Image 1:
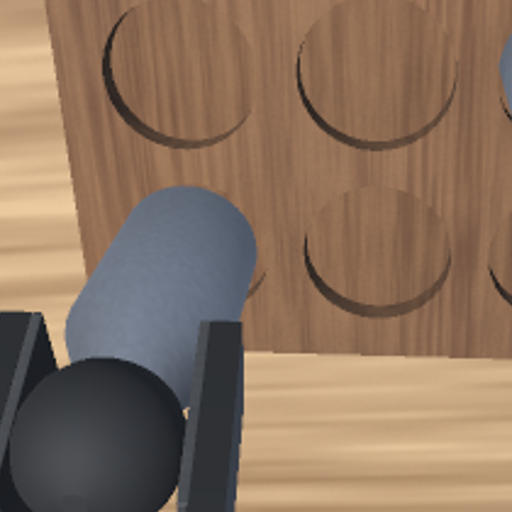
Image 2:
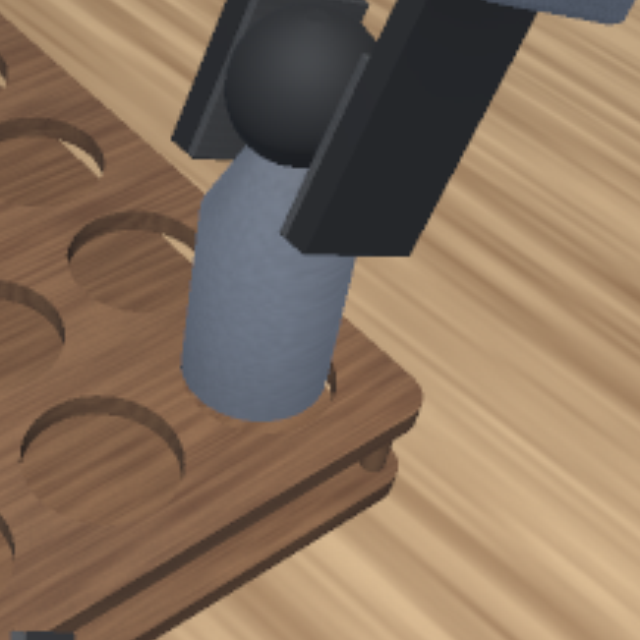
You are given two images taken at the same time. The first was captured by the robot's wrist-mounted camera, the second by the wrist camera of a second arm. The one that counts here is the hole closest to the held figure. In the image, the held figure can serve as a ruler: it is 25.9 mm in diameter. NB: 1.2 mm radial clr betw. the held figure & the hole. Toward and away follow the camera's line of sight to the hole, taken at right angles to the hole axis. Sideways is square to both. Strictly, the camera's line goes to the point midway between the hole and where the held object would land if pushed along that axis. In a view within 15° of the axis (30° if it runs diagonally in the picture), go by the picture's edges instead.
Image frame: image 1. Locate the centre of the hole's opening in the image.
(196, 251)

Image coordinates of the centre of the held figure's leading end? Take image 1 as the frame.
(190, 247)

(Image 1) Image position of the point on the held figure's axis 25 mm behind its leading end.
(160, 314)

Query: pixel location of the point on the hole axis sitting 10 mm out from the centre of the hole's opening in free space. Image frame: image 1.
(184, 275)

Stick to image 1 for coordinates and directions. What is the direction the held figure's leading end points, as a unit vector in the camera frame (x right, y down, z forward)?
[0.06, -0.42, 0.91]

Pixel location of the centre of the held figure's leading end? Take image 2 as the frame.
(253, 369)

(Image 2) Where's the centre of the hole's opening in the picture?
(258, 373)

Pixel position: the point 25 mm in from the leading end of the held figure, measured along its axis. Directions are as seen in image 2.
(272, 263)

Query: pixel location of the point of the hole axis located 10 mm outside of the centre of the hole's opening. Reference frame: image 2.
(266, 334)

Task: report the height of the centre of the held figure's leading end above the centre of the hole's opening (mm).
2.7

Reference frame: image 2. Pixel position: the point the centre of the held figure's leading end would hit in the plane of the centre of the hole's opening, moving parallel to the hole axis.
(251, 379)

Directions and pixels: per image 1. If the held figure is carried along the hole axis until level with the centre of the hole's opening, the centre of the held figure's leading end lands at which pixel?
(193, 241)

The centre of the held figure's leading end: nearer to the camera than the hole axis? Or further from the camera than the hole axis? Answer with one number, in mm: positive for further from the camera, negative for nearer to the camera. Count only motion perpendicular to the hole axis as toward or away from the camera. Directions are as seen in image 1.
-1.7

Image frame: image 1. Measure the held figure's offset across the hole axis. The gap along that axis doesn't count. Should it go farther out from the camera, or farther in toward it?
Farther out from the camera, 1.7 mm.

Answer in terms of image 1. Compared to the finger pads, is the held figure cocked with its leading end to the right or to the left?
Right

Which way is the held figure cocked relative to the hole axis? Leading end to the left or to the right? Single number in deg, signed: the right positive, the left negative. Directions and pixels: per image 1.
-1

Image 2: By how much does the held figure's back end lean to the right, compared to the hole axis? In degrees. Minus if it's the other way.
-1

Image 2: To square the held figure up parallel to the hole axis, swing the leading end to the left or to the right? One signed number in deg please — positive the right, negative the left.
-1
